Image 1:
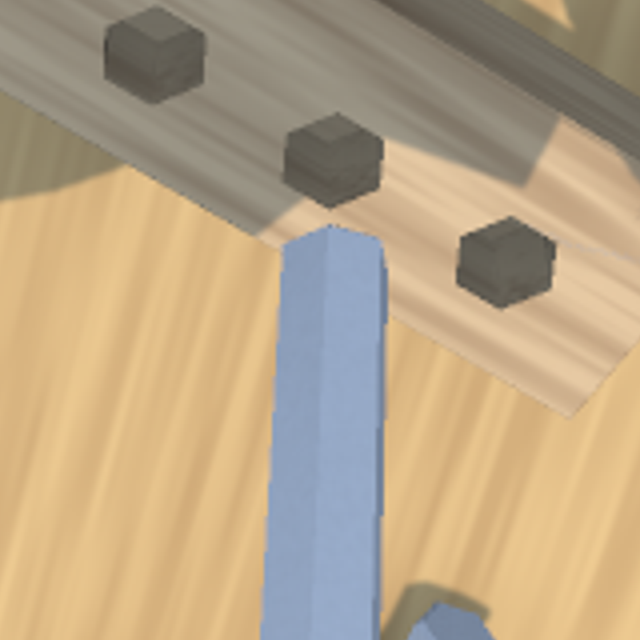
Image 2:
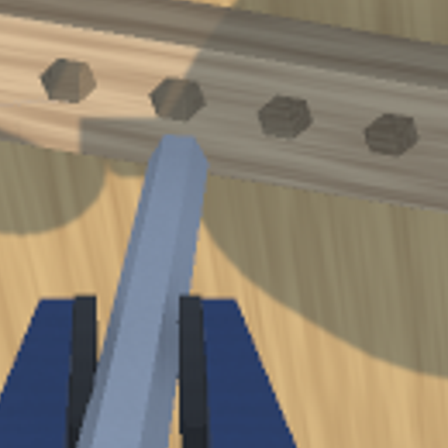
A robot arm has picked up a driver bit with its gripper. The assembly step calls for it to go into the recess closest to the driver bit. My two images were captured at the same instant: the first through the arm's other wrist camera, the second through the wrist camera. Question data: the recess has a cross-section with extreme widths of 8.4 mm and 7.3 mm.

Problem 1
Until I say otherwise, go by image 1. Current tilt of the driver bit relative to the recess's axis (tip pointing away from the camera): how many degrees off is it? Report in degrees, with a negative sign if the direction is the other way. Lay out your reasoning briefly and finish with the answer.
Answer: If it were straight, the driver bit would be seen about 34° from end-on
It's seen about 55° from end-on
Its rear end leans 55 - 34 = 21° farther from the camera, so its tip points closer to the camera
=> -21

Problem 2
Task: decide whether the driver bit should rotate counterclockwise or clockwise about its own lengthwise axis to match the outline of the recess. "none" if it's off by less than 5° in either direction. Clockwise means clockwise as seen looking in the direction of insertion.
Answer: Clockwise

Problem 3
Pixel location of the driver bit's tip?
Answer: (335, 253)

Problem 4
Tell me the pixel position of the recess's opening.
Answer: (333, 161)

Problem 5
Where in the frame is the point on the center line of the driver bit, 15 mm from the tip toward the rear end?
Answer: (328, 445)

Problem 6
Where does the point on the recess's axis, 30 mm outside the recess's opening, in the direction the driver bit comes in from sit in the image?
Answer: (335, 417)

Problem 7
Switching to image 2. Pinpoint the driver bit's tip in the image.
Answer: (179, 159)

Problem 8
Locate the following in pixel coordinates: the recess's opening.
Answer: (177, 99)

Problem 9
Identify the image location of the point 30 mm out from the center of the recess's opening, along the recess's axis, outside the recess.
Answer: (183, 262)

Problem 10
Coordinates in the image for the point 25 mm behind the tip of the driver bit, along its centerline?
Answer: (162, 242)

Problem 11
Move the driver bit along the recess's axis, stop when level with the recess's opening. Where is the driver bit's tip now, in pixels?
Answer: (176, 100)

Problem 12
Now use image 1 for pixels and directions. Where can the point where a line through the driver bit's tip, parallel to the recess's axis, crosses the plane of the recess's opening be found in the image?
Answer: (334, 160)

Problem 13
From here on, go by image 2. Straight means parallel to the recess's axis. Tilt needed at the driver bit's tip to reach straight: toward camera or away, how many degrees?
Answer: Toward, 21°
